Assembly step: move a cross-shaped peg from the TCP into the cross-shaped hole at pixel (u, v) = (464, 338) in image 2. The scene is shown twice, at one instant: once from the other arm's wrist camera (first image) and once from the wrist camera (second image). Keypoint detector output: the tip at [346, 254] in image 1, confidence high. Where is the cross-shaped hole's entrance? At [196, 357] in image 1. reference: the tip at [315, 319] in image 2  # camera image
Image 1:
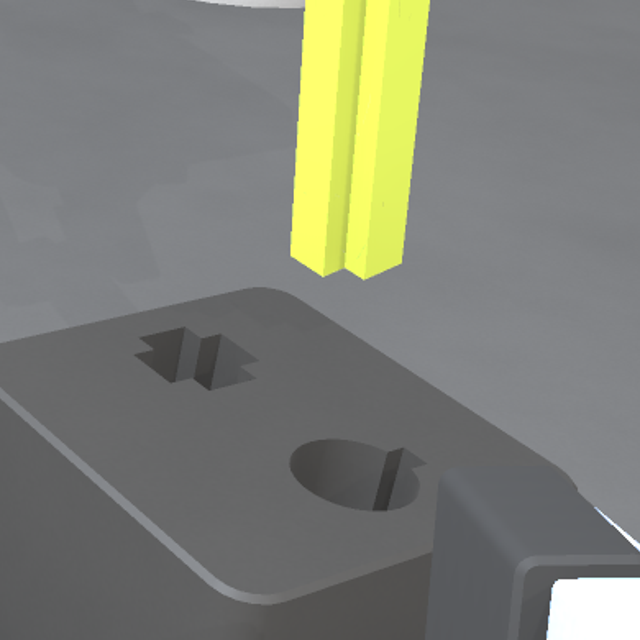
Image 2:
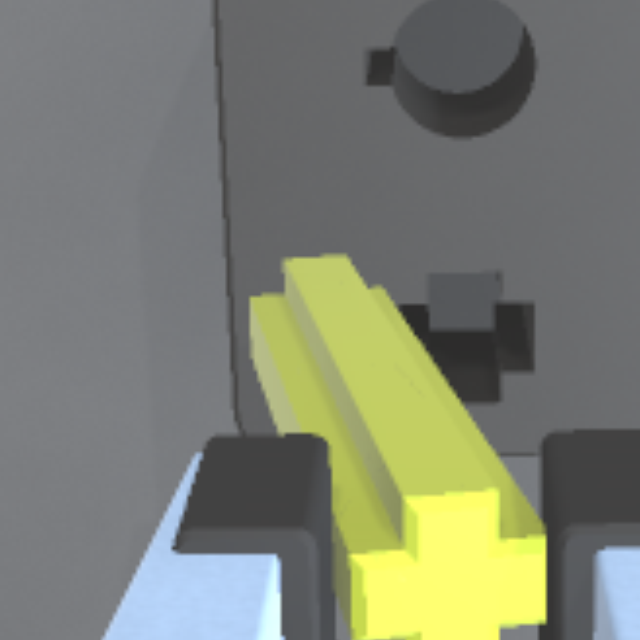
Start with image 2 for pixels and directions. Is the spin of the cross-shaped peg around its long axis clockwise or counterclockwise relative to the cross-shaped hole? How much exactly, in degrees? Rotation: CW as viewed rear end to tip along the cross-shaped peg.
0.0 degrees

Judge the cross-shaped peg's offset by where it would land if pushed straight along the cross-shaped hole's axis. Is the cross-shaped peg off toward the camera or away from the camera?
toward the camera

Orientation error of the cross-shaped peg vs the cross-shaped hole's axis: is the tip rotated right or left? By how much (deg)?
left, 11.4 degrees

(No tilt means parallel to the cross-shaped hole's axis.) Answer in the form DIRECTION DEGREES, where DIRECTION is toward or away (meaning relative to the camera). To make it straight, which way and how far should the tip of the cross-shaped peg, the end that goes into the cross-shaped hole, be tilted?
toward 2.1

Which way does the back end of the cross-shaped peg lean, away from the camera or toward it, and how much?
Toward the camera, 2.1 degrees.

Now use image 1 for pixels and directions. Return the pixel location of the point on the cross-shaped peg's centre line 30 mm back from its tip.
[362, 57]

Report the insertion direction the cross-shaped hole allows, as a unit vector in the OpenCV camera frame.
[-0.07, 0.87, 0.49]

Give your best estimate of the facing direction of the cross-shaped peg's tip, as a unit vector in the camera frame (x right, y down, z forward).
[0.09, 0.80, 0.59]

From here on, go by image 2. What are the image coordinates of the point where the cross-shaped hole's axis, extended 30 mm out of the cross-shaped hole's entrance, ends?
[471, 433]

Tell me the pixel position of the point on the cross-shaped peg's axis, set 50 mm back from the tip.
[404, 494]

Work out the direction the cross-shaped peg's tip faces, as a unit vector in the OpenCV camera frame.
[-0.19, -0.26, 0.95]

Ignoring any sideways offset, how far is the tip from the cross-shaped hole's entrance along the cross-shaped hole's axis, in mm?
17 mm

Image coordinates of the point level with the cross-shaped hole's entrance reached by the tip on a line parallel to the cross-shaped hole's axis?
[324, 273]

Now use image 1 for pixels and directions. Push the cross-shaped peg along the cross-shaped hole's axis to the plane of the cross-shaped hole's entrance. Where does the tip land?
[320, 362]
